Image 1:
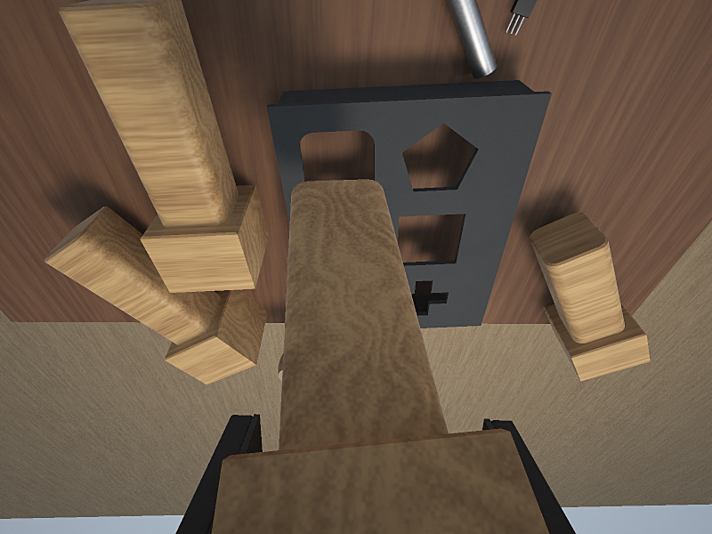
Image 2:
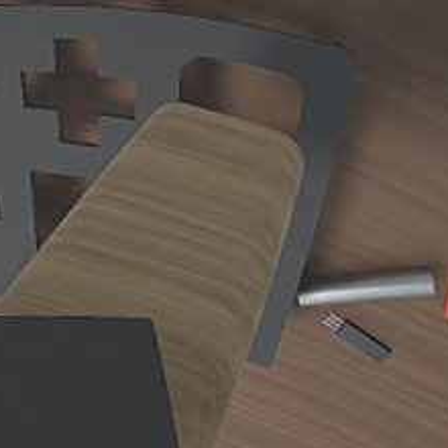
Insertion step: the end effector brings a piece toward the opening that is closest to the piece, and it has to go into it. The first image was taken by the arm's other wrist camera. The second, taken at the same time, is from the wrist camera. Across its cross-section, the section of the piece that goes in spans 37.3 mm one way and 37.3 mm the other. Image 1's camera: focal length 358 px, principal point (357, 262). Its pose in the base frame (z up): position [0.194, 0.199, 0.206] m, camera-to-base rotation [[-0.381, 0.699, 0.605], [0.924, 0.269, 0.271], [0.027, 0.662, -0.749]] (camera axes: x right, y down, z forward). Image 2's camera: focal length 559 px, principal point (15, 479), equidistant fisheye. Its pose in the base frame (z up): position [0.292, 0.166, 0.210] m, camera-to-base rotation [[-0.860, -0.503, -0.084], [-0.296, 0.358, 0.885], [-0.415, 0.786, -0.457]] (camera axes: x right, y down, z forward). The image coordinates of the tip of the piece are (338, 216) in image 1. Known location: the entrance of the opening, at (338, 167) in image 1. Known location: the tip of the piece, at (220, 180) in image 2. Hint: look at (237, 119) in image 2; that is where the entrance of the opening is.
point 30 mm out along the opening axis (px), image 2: (224, 152)
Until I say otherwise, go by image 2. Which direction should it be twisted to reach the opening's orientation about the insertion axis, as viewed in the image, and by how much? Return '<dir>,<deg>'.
counterclockwise,3.4
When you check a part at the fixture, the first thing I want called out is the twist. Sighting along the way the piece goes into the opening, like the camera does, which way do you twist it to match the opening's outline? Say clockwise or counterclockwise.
counterclockwise
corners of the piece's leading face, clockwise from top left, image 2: (159, 99), (305, 144), (270, 256), (147, 213)
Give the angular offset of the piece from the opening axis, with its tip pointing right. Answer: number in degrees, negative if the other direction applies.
3.3
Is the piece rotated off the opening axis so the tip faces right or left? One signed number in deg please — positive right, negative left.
3.3
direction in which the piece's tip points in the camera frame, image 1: [-0.10, -0.71, 0.70]
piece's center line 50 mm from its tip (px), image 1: (347, 310)
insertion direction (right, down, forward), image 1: [-0.03, -0.66, 0.75]
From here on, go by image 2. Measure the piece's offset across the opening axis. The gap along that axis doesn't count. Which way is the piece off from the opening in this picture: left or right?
right
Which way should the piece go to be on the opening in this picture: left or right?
left
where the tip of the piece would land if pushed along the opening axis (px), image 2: (241, 121)
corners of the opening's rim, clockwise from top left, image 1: (297, 133), (374, 129), (374, 197), (307, 200)
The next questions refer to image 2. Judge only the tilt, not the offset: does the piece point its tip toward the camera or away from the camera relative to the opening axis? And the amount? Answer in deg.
toward, 4.8 degrees
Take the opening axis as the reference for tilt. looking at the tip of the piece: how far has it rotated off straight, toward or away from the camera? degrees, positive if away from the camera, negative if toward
-4.8°
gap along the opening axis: 48 mm
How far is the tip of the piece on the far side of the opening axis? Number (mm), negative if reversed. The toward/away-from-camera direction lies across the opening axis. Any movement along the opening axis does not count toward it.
0
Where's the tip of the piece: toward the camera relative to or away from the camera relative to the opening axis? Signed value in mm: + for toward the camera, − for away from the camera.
0
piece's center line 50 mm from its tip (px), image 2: (156, 301)
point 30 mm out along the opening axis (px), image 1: (337, 197)
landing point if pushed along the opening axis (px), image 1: (339, 164)
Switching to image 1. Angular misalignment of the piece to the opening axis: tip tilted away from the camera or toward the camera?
toward
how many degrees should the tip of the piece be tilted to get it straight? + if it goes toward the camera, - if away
-3.7°
